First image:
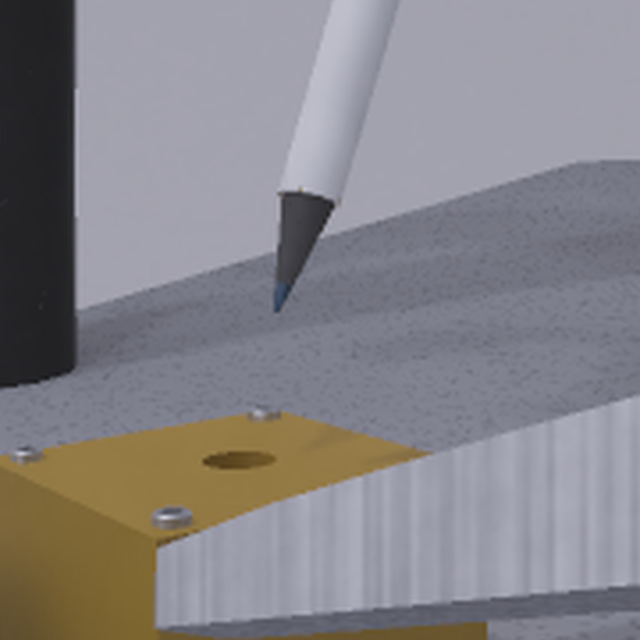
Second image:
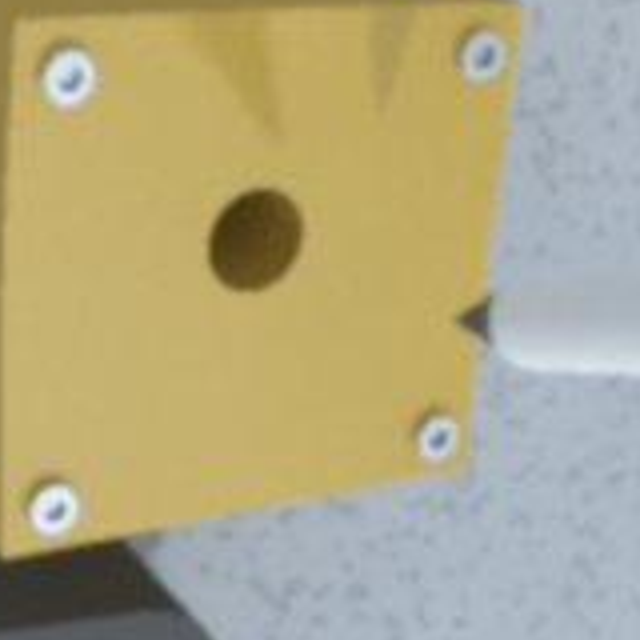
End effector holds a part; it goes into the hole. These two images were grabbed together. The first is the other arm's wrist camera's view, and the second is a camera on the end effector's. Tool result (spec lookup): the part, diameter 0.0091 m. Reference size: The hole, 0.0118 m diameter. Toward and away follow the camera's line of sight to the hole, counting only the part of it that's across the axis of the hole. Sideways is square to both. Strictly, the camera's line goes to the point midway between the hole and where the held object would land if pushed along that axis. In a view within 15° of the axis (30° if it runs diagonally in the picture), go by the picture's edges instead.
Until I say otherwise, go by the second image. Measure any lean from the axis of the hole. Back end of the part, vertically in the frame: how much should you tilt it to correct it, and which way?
14.2°, down
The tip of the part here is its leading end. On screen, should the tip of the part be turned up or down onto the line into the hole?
up
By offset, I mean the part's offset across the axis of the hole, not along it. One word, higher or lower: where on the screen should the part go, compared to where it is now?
lower
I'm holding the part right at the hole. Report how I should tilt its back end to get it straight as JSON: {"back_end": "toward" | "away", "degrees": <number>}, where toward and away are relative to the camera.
{"back_end": "away", "degrees": 18.6}
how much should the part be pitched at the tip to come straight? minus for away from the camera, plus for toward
+18.6°
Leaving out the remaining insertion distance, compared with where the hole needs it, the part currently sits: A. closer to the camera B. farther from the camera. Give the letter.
B
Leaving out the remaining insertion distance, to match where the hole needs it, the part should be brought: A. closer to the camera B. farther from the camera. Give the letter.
A
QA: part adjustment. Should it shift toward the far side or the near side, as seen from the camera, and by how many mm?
Near side, 9.1 mm
